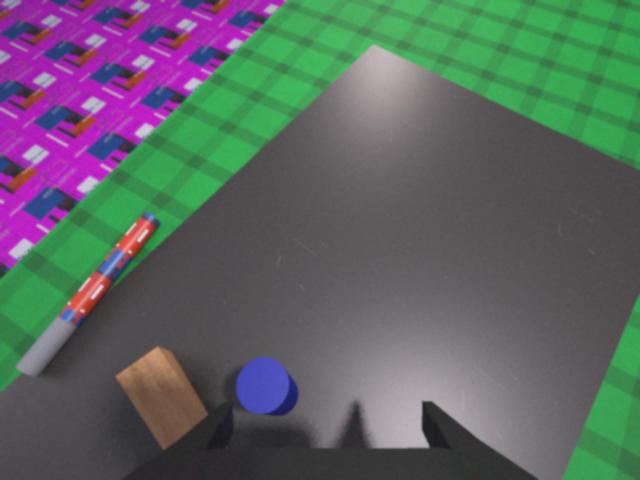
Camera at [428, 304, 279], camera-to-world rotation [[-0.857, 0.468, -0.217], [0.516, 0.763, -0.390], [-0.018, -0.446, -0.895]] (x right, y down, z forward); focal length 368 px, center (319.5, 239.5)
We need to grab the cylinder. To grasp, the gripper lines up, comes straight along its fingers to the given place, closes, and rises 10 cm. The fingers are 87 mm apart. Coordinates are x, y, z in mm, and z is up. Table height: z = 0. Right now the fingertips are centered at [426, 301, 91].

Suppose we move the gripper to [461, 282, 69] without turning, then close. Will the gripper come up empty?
Yes.

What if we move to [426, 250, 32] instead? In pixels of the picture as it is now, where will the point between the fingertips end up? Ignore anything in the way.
[286, 343]

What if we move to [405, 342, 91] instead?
[418, 476]

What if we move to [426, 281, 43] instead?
[309, 384]

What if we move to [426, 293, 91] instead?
[318, 399]
